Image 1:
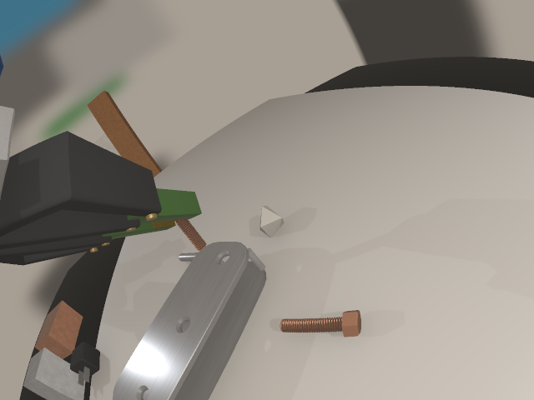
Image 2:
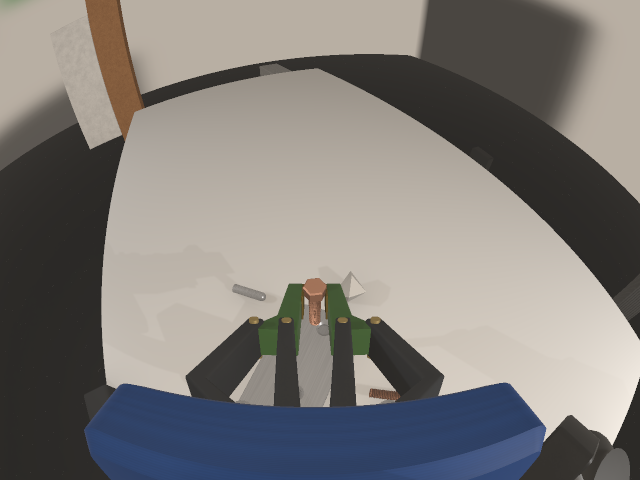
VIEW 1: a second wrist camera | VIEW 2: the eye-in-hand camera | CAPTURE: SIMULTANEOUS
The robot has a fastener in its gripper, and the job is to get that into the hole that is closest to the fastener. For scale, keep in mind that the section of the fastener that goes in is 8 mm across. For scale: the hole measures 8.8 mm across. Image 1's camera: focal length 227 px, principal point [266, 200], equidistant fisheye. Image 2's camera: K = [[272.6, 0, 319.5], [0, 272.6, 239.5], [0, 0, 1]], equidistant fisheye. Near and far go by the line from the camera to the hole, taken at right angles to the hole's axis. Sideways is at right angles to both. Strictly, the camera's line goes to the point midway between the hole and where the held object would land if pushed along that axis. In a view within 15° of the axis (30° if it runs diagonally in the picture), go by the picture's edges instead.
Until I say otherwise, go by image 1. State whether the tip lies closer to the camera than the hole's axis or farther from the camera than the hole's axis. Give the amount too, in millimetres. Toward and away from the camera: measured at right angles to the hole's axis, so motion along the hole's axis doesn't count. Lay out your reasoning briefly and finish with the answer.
Image 1: tip at [202, 247], hole at [222, 257]
Image 2: tip at [314, 321], hole at [324, 328]
Let g be the gap along the axis, d the offset away from image 1's camera, and s the offset to the right in image 1
s ≈ -5.5 mm
In image 1 it looks 14.6 mm out along the axis: 0.84 g + 0.55 d + 0.01 s = 14.6
In image 2 it looks -7.1 mm across the axis (right is positive): -0.72 d + 0.7 s = -7.1
Solving: g = 14.5 mm, d = 4.5 mm
Final answer: 4.5 mm farther

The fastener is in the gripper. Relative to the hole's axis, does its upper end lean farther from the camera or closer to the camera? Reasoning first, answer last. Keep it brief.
Tip at [202, 247]
20 mm back along its center line: [184, 224]
If it were straight, that would be at [183, 226]
The difference has a component of 0.9 px farther from the camera
At about 0.56 px/mm, that's 0.9 / 0.56 = 1.6 mm
Its upper end leans asin(1.6 / 20) = 5° that way, so its tip points closer to the camera
Final answer: farther

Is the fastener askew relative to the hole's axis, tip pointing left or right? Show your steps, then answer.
Tip at [202, 247]
20 mm back along its center line: [184, 224]
If it were straight, that would be at [183, 226]
The difference has a component of 2.1 px right
At about 1.53 px/mm, that's 2.1 / 1.53 = 1.4 mm
Its upper end leans asin(1.4 / 20) = 4° that way, so its tip points left
Final answer: left

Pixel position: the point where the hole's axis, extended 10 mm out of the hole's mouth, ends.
[214, 248]

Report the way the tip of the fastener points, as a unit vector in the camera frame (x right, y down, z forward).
[0.46, 0.80, 0.39]

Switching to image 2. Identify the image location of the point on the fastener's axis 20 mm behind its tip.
[314, 306]

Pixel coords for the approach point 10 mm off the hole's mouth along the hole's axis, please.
[324, 323]

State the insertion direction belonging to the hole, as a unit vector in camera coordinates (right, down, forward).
[-0.01, 0.65, 0.76]

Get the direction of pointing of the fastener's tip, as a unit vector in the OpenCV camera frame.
[-0.01, 0.73, 0.68]

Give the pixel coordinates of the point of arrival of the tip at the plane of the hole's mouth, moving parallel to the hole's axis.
[314, 328]

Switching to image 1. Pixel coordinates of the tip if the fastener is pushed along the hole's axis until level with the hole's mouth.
[214, 260]
